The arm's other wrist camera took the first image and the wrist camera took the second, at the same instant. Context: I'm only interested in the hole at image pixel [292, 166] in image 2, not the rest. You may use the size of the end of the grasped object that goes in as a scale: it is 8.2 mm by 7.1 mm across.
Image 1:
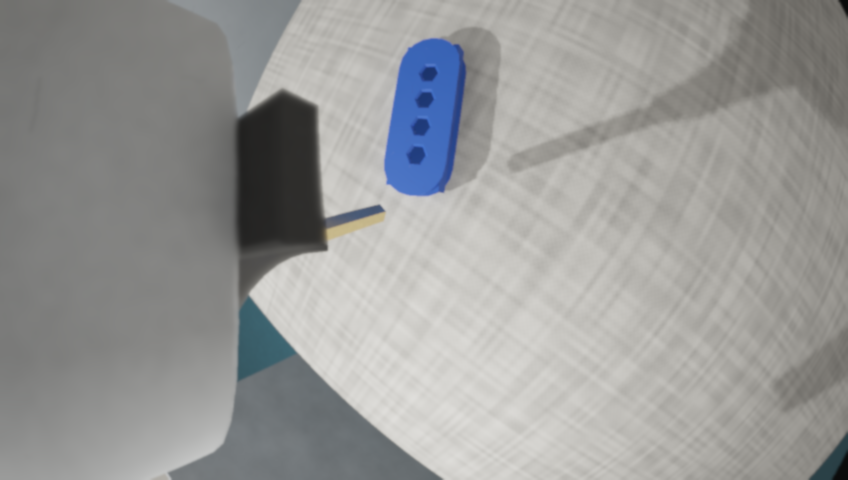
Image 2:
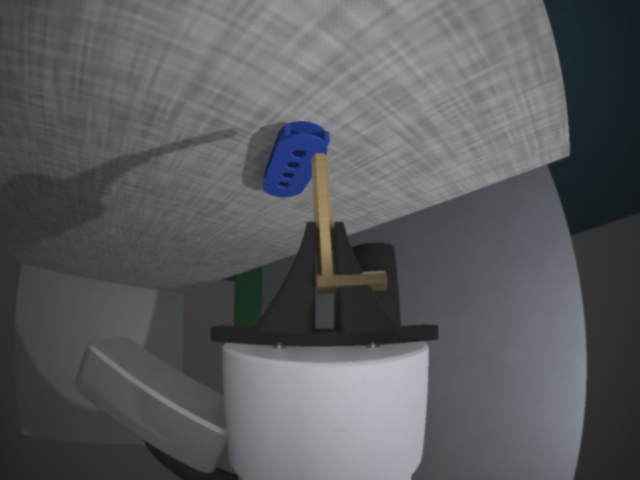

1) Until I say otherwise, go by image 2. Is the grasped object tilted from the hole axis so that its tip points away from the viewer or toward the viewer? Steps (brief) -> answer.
If it were straight, the grasped object would be seen about 55° from end-on
It's seen about 47° from end-on
Its rear end leans 55 - 47 = 8° toward the viewer, so its tip points away from the viewer
Final answer: Away
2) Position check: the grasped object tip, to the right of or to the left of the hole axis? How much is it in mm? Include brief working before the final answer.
Tip at [319, 157], hole at [292, 166]
Gap along the axis ≈ 20.1 mm
Pushed straight in, it lands at [318, 127]
Its miss has a component of 25.4 px to the right
Scale that way ≈ 1.67 px/mm
Offset = 25.4 / 1.67 = 15.2 mm
Final answer: Right, 15.2 mm
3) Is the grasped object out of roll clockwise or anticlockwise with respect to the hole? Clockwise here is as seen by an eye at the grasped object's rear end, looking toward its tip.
Anticlockwise
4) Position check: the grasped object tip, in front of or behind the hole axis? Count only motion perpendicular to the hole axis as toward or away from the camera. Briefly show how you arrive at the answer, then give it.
Image 2: tip at [319, 157], hole at [292, 166]
Image 1: tip at [378, 213], hole at [420, 125]
Let g be the gap along the axis, d the offset away from image 2's camera, and s the offset to the right in image 2
s ≈ 15.2 mm
In image 2 it looks -4.6 mm out along the axis: 0.83 g + 0.55 d - 0.03 s = -4.6
In image 1 it looks 38.2 mm across the axis (down is positive): -0.73 d + 0.68 s = 38.2
Solving: g = 20.3 mm, d = -38.2 mm
Final answer: In front
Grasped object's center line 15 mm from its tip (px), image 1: [356, 219]
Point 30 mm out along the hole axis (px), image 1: [387, 106]
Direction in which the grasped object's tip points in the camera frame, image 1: [0.43, -0.21, 0.88]
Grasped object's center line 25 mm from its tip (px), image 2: [322, 197]
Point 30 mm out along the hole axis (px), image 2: [292, 207]
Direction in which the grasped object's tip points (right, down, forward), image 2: [-0.04, -0.89, 0.45]
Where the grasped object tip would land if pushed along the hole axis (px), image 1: [401, 212]
